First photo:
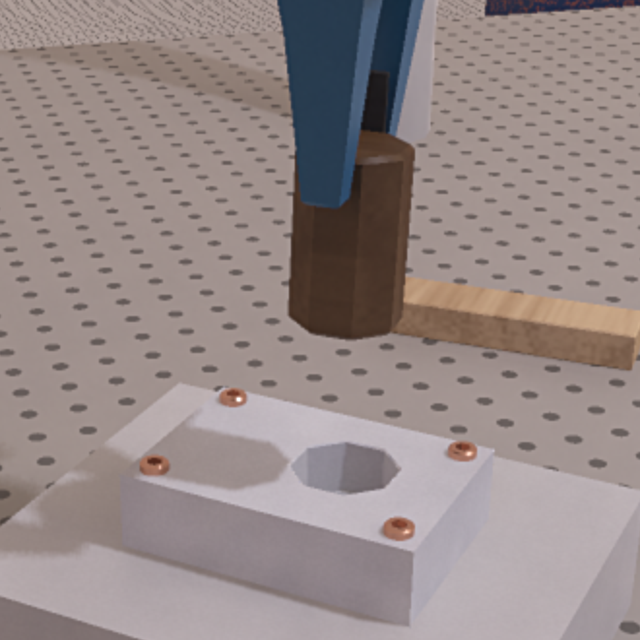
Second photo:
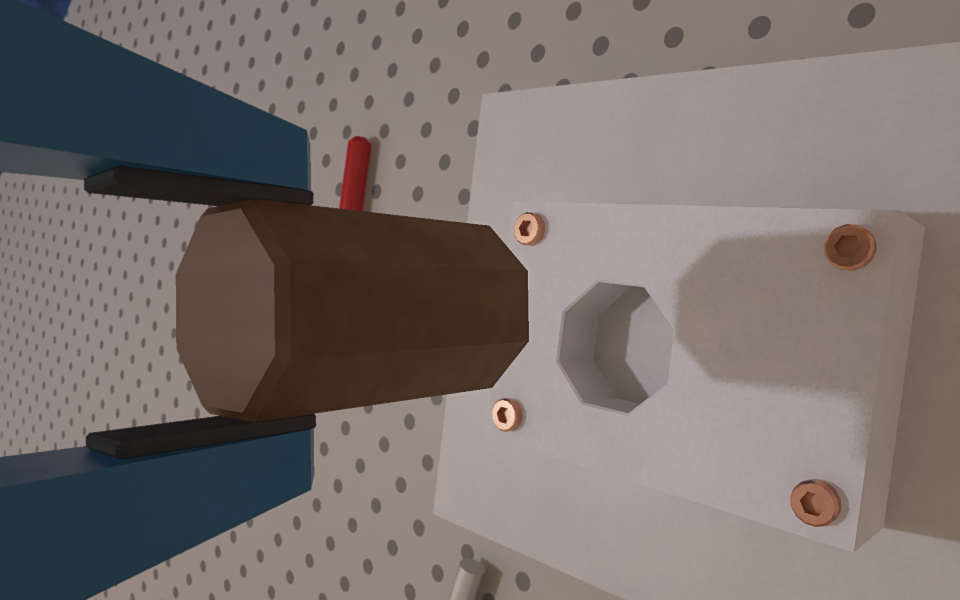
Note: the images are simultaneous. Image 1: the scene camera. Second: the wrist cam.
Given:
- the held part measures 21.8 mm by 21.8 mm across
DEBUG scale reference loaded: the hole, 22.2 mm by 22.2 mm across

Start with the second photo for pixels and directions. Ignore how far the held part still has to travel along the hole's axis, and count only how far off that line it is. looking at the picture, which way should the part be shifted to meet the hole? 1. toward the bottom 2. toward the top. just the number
1
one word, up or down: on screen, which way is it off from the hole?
up
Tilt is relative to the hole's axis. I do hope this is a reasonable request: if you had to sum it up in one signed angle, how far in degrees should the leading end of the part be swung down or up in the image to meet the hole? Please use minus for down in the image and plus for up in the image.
-3°
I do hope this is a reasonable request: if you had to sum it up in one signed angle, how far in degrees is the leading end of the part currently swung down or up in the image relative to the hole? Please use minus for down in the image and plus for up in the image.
+3°
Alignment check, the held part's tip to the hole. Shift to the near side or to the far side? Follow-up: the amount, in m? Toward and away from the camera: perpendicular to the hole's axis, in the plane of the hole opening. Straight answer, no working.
0.0006 m to the near side
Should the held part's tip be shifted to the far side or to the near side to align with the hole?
near side
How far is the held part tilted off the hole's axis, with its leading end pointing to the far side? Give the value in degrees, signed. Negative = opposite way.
-1
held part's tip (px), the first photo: (344, 320)
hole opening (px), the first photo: (344, 466)
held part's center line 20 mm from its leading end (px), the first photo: (350, 227)
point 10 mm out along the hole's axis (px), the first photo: (346, 426)
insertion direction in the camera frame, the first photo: [-0.01, 0.89, 0.46]
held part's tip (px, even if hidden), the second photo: (471, 306)
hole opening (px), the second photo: (611, 346)
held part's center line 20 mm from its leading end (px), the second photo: (357, 308)
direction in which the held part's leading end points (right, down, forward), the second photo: [0.68, 0.00, 0.74]
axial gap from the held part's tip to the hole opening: 0.0372 m
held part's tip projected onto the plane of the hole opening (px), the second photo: (609, 315)
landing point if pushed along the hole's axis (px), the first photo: (340, 478)
